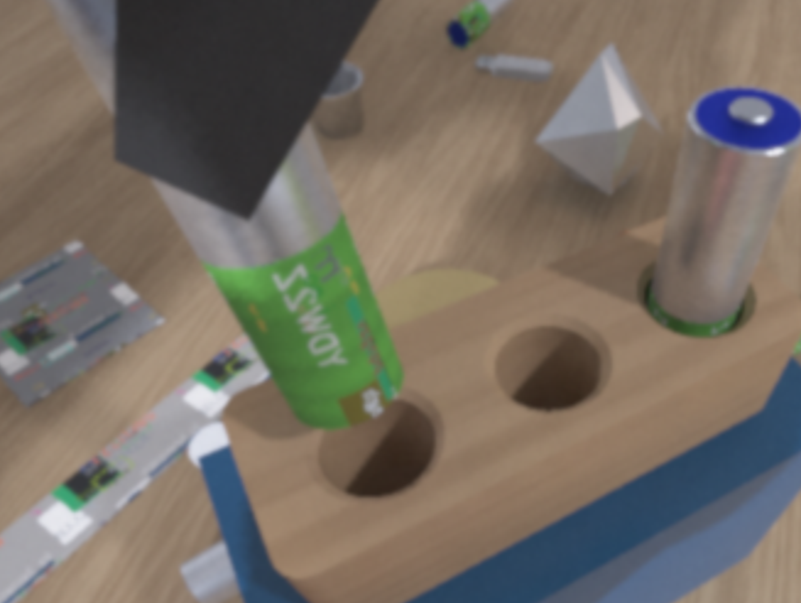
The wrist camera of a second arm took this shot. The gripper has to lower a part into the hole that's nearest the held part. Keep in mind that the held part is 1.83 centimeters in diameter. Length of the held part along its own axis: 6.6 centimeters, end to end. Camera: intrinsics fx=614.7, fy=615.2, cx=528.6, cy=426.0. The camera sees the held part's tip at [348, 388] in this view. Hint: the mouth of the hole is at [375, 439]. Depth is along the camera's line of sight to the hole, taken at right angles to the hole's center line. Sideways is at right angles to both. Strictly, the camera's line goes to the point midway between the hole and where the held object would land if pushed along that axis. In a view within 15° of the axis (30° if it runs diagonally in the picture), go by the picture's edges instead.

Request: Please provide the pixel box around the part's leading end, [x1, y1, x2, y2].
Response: [291, 350, 404, 431]
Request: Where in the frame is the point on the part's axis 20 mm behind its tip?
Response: [297, 283]
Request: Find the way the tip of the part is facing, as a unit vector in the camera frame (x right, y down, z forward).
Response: [0.13, 0.67, 0.74]
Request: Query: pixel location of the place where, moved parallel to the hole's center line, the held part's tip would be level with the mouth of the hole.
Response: [366, 431]
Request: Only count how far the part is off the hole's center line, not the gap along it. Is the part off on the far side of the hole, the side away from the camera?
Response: Yes
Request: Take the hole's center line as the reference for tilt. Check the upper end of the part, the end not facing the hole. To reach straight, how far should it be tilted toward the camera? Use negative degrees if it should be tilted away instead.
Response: 11°
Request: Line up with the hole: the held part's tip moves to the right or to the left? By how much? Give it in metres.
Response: 0.0008 m right
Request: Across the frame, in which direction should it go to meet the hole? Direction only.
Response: right
